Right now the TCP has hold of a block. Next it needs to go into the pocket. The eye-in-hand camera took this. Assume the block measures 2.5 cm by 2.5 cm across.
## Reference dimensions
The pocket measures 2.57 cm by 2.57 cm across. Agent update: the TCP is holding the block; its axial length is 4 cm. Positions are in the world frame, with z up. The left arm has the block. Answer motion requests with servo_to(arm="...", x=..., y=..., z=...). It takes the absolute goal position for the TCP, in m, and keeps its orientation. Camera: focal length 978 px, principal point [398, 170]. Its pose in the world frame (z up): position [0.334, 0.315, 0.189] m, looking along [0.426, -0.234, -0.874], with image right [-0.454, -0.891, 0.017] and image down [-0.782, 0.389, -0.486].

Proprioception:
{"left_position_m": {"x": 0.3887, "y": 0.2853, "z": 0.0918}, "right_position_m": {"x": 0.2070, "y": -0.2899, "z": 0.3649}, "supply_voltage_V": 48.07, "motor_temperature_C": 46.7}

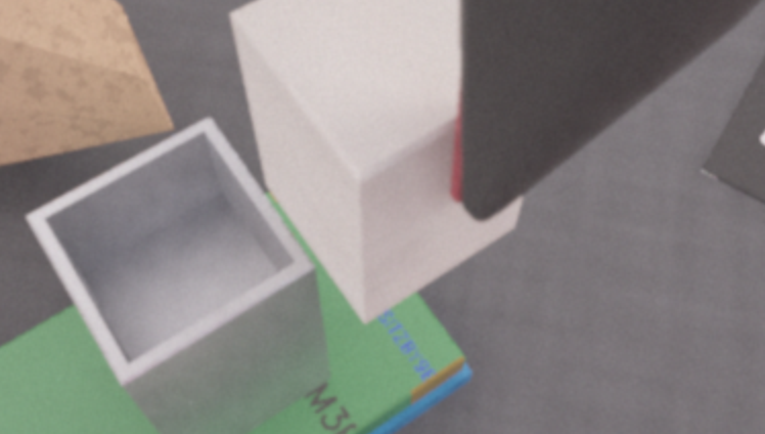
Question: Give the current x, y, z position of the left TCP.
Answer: {"x": 0.3887, "y": 0.2853, "z": 0.0918}
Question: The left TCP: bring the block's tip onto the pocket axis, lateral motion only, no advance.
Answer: servo_to(arm="left", x=0.3986, y=0.3148, z=0.0918)
